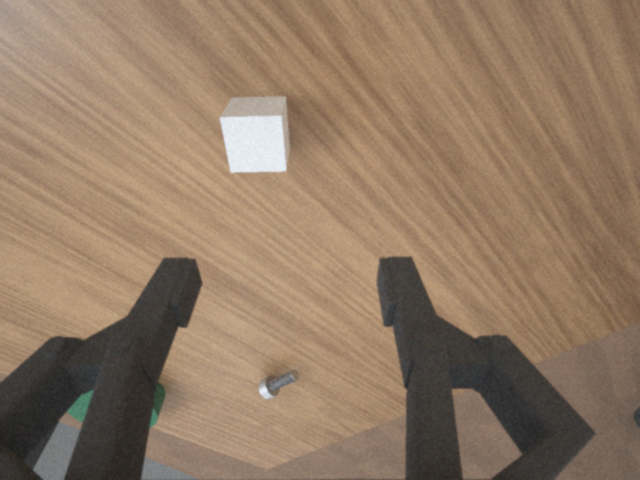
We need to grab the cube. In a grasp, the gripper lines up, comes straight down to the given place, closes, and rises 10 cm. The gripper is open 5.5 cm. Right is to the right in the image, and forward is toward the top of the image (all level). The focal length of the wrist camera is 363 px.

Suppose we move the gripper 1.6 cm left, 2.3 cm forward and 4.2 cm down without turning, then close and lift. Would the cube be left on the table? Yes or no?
Yes

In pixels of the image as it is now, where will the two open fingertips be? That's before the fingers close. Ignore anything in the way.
(172, 143) and (325, 142)

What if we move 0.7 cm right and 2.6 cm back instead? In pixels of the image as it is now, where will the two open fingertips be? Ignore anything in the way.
(235, 322) and (391, 322)

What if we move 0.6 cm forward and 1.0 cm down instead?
(203, 234) and (375, 233)

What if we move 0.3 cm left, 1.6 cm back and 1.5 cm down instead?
(212, 273) and (361, 273)

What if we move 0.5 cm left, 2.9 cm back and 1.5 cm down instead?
(213, 297) and (353, 296)

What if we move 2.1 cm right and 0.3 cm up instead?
(266, 277) and (448, 276)

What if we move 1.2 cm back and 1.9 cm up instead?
(192, 345) and (382, 344)

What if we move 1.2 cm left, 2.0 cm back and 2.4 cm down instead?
(196, 263) and (335, 263)
